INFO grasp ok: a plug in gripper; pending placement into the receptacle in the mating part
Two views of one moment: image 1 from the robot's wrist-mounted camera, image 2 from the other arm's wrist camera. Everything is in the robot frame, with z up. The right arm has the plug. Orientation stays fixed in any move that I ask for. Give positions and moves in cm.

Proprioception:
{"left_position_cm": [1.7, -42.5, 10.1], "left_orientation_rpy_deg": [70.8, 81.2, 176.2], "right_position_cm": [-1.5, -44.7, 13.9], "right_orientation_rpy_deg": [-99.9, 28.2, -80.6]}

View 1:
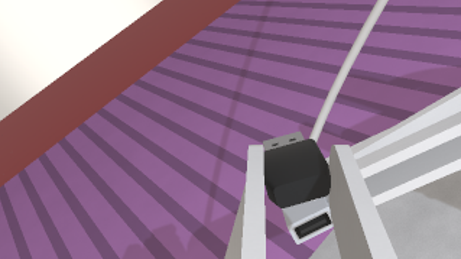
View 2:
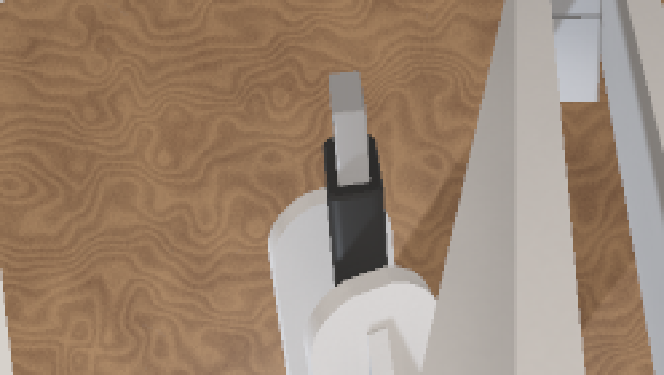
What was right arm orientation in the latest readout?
[-99.9, 28.2, -80.6]
